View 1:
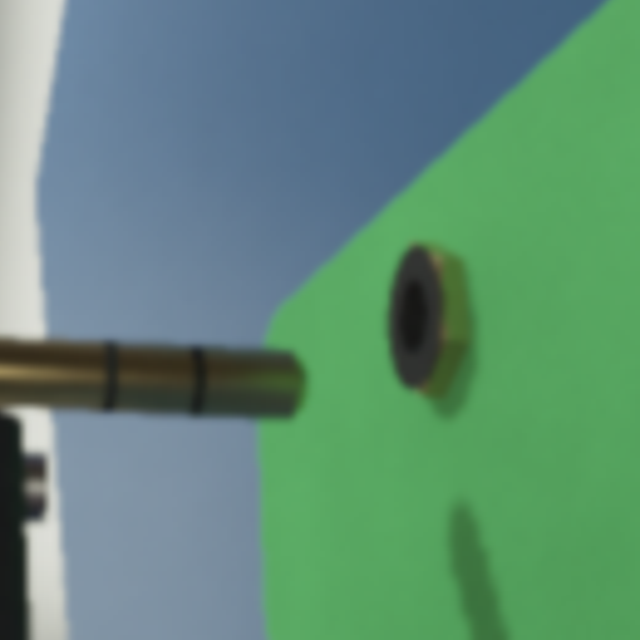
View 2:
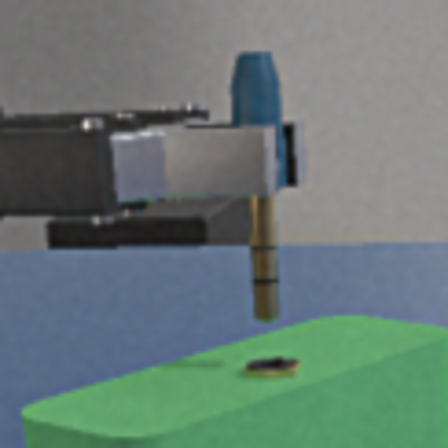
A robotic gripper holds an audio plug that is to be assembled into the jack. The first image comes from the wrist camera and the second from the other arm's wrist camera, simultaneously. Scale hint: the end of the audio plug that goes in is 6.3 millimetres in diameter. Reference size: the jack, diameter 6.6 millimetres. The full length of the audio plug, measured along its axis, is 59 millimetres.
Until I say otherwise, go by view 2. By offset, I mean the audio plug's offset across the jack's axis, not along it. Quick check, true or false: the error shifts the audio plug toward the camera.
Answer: False
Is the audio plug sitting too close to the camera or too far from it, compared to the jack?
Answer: Too far
